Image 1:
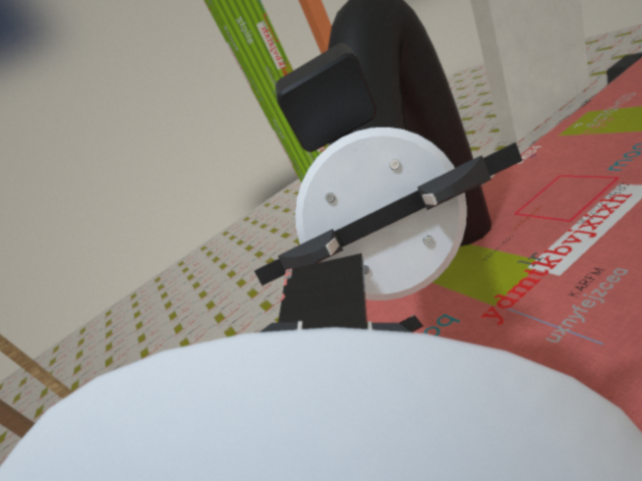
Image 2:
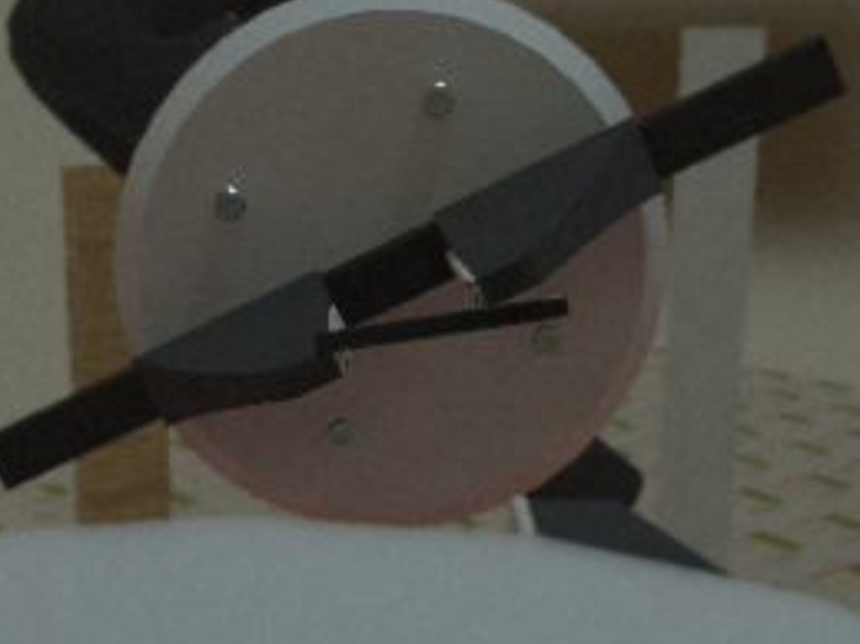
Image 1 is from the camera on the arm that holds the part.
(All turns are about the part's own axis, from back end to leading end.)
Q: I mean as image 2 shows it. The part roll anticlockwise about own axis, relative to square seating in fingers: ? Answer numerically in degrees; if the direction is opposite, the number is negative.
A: -16.7
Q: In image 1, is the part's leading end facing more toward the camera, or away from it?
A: Away
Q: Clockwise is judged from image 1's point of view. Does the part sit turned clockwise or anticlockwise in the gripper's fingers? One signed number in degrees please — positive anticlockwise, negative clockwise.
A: 16.7
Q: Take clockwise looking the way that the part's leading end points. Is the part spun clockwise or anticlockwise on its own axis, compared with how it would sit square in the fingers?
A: Anticlockwise
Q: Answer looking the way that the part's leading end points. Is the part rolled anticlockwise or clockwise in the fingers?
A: Anticlockwise
